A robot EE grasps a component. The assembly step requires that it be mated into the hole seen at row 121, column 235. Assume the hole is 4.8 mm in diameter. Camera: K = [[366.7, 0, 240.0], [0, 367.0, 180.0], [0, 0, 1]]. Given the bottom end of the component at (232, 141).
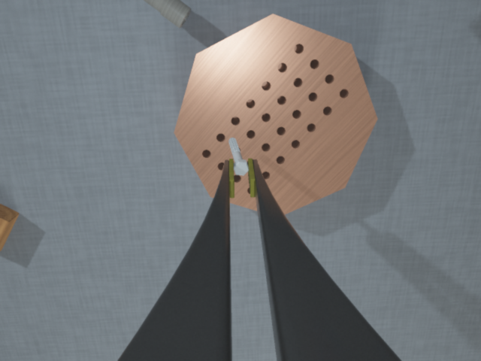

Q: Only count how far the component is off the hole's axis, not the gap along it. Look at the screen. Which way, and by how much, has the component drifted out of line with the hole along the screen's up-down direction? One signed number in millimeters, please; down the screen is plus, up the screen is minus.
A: +7.9 mm
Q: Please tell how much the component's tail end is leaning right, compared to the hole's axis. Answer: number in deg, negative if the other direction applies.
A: 6.1
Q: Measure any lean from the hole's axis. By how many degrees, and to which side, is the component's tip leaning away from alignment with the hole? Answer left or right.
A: 6.1 degrees, left
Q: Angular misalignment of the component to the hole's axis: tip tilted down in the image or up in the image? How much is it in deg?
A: 7.0° up
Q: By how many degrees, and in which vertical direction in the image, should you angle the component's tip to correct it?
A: 7.0° down
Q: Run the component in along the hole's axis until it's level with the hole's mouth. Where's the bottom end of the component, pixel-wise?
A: (232, 135)
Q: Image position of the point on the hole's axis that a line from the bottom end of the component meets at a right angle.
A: (235, 125)
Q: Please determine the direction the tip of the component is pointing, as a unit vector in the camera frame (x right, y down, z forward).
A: [-0.14, -0.46, 0.88]
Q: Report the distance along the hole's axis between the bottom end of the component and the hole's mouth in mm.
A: Can't tell exactly when looking along the axis: roughly 7 to 28 mm. A look from the side would help.
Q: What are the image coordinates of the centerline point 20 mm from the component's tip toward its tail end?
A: (237, 156)
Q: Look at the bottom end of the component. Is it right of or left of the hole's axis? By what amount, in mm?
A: 1.8 mm left
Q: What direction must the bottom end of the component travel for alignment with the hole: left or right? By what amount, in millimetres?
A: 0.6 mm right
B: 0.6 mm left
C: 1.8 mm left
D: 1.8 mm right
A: D
